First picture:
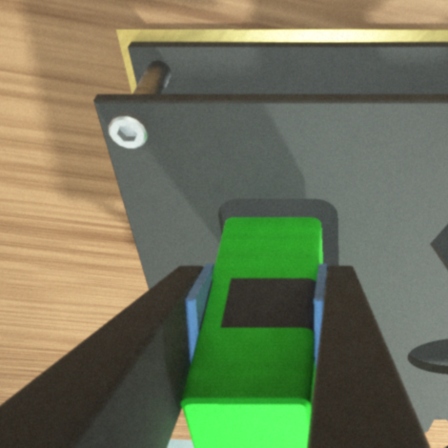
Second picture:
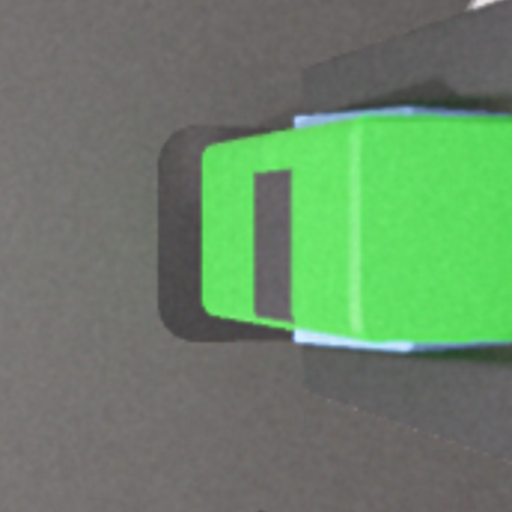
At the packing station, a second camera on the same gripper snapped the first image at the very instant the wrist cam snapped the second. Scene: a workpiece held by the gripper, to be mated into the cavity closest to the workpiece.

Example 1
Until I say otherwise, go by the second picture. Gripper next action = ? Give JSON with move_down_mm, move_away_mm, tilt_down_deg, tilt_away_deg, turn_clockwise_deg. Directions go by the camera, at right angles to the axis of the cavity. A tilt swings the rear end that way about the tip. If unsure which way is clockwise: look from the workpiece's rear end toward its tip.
{"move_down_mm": 0.5, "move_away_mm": -1.3, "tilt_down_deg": 0, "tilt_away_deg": 0, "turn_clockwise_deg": 0}
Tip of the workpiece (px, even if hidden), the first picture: (276, 250)
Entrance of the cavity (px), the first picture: (280, 243)
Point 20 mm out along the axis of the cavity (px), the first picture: (271, 316)
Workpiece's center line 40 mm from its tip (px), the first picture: (252, 426)
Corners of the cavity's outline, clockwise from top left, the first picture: (215, 198), (337, 198), (339, 284), (230, 284)
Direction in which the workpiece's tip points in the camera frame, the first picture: [0.00, -0.62, 0.78]
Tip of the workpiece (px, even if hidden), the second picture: (282, 229)
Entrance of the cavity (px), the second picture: (260, 234)
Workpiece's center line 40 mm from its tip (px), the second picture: (449, 228)
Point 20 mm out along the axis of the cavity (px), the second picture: (328, 234)
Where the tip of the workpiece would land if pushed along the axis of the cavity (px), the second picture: (271, 229)
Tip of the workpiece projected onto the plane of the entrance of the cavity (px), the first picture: (277, 239)
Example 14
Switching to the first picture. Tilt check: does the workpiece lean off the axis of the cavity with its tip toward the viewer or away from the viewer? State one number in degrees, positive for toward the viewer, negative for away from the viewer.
0
